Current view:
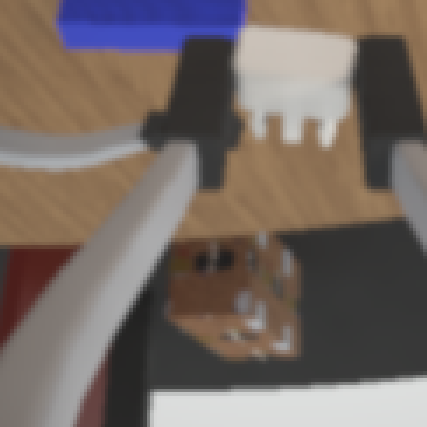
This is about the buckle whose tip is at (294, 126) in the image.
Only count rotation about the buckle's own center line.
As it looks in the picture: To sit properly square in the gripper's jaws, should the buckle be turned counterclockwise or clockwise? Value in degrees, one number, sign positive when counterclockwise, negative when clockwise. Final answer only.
7

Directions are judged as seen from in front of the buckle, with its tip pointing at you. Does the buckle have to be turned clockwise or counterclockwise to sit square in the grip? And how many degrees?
Clockwise, 7°

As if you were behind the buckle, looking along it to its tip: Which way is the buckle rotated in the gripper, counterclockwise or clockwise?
Clockwise
